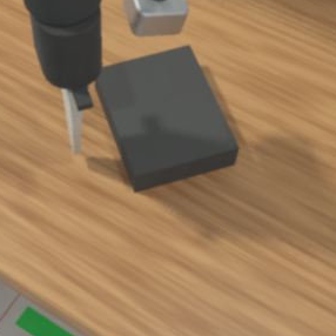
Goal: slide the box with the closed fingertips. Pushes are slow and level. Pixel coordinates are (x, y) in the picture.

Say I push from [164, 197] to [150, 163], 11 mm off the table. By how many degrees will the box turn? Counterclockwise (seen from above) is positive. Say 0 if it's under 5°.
-7

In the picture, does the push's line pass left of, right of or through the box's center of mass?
Left of it

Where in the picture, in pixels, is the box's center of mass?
[163, 116]

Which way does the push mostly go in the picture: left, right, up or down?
up
